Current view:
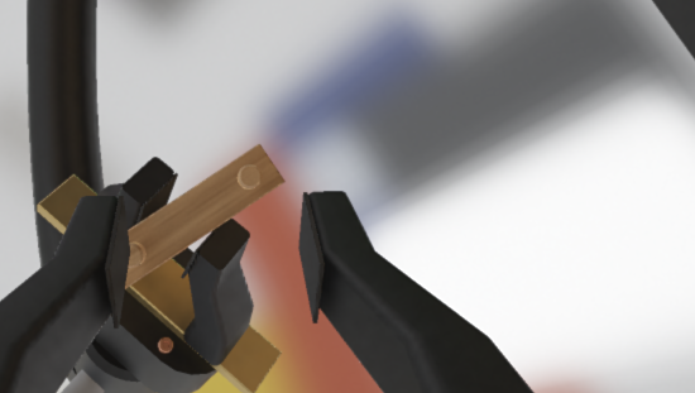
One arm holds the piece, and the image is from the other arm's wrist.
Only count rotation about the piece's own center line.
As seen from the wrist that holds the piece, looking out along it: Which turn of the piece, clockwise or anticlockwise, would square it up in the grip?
Clockwise
